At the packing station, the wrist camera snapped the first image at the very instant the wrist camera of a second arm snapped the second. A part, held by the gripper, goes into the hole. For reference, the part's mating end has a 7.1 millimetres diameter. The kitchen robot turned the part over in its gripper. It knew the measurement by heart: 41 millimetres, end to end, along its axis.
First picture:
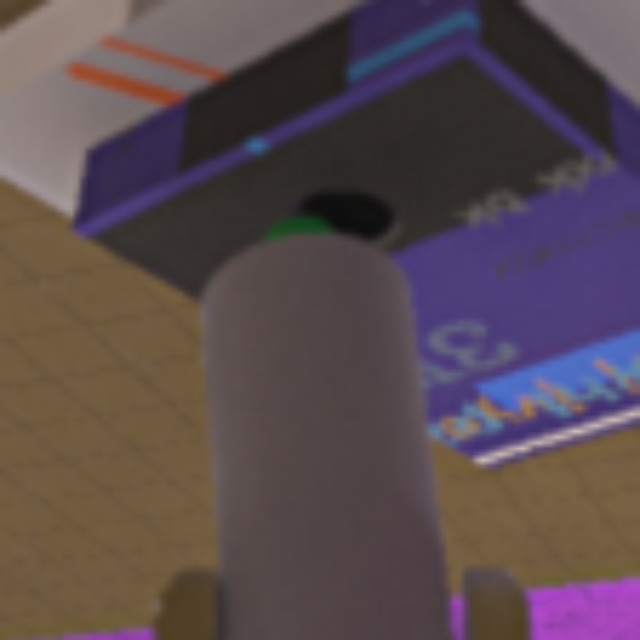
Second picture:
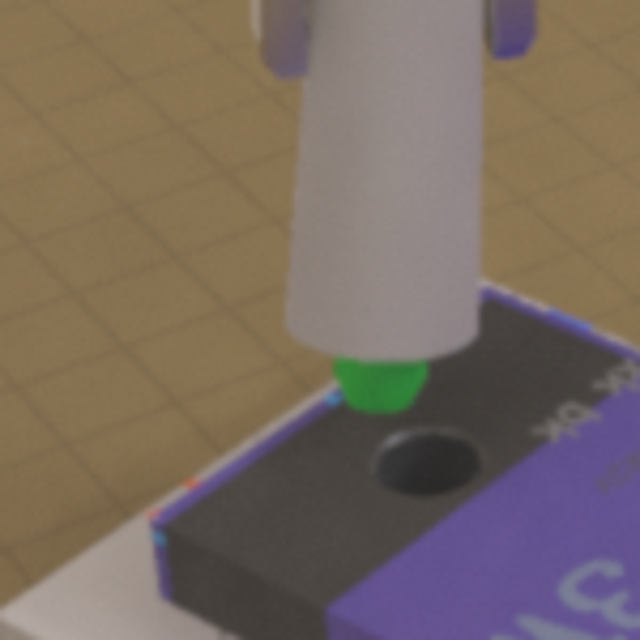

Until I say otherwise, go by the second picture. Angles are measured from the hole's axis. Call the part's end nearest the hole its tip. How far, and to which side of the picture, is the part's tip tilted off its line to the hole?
7° to the left

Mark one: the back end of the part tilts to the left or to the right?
right

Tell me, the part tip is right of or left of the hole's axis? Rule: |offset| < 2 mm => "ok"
left

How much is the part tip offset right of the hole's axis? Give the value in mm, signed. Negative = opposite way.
-3

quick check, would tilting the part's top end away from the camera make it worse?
yes

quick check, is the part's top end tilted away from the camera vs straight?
yes

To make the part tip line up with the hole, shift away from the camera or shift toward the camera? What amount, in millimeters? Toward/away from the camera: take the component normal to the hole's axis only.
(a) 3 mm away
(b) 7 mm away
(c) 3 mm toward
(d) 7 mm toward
c

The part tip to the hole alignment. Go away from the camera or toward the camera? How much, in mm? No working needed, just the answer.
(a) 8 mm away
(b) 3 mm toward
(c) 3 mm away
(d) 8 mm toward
b
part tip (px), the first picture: [299, 239]
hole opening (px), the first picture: [343, 222]
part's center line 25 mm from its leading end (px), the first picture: [331, 553]
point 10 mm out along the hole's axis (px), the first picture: [339, 341]
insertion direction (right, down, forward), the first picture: [0.04, -0.74, 0.68]
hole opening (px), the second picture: [428, 461]
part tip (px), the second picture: [378, 399]
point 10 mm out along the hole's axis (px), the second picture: [419, 355]
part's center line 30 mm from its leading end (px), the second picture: [395, 30]
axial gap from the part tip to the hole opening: 4 mm
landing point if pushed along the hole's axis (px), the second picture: [382, 439]
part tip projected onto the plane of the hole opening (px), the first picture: [302, 195]

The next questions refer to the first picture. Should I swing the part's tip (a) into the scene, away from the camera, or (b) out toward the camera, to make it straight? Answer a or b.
b

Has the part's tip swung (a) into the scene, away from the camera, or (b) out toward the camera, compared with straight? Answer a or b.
a

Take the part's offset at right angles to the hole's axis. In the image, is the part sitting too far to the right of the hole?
No
